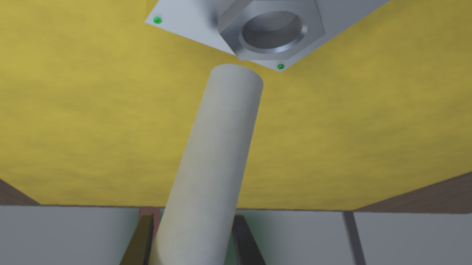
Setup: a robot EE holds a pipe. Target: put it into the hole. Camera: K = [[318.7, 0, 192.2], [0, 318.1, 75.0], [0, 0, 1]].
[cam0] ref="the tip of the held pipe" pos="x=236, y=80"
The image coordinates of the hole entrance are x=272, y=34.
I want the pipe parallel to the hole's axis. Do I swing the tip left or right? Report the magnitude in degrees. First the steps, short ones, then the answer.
Tip at x=236, y=80
50 mm back along its center line: x=213, y=163
If it were straight, that would be at x=244, y=167
The difference has a component of 29.4 px left
At about 2.03 px/mm, that's 29.4 / 2.03 = 14.5 mm
Its tail end leans asin(14.5 / 50) = 17° that way, so its tip points right
Answer: 17 degrees left
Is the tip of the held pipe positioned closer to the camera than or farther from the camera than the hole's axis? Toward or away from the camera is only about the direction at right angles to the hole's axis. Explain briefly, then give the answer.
Tip at x=236, y=80, hole at x=272, y=34
Gap along the axis ≈ 14.0 mm
Pushed straight in, it lands at x=234, y=60
Its miss has a component of 20.8 px farther from the camera
Scale that way ≈ 1.05 px/mm
Offset = 20.8 / 1.05 = 19.8 mm
Answer: Farther
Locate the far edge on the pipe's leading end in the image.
x=239, y=94
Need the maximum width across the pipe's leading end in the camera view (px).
54
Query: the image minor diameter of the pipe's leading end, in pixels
28
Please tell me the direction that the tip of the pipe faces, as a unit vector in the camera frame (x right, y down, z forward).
[0.30, -0.81, 0.51]
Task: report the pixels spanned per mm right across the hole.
1.9
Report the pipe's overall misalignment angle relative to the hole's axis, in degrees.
17
